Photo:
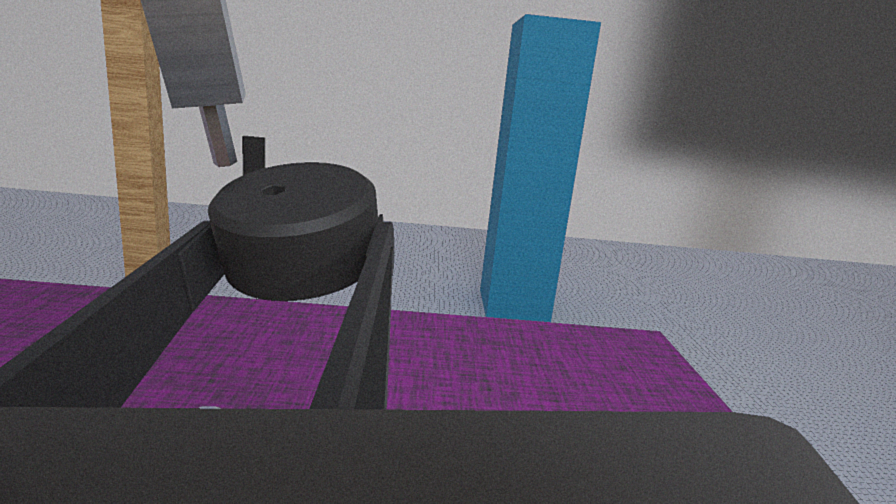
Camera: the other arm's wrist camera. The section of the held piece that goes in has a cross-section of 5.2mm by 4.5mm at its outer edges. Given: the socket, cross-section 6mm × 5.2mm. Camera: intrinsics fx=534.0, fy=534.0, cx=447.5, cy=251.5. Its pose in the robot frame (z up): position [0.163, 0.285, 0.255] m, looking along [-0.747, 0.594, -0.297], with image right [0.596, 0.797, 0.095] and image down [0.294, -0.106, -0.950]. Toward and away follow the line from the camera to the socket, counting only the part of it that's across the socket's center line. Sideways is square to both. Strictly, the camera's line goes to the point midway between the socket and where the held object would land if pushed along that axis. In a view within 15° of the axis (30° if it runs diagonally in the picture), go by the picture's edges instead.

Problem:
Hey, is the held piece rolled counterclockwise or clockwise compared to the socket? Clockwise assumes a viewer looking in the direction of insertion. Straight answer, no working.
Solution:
counterclockwise
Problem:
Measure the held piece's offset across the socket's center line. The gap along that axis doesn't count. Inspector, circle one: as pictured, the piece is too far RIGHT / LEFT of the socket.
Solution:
Left
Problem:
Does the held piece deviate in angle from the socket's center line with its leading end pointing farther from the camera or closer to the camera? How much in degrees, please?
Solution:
0.2° farther
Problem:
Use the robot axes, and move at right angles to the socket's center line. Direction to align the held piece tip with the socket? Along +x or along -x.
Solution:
+x
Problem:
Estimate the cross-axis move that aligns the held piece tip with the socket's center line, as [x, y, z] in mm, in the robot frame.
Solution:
[2.2, 8.6, 1.7]
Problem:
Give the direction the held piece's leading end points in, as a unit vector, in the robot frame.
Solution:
[-0.13, 0.23, -0.96]
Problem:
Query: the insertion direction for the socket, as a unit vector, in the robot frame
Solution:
[-0.13, 0.23, -0.97]
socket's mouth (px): x=273, y=189
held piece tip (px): x=225, y=163
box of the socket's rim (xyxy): [261, 185, 285, 194]
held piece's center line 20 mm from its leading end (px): x=203, y=72
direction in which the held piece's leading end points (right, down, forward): [0.02, 0.85, 0.52]
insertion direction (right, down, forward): [0.01, 0.86, 0.52]
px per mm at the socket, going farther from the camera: 1.7
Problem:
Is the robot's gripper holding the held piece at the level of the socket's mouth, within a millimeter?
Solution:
no
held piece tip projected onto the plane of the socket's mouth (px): x=233, y=196
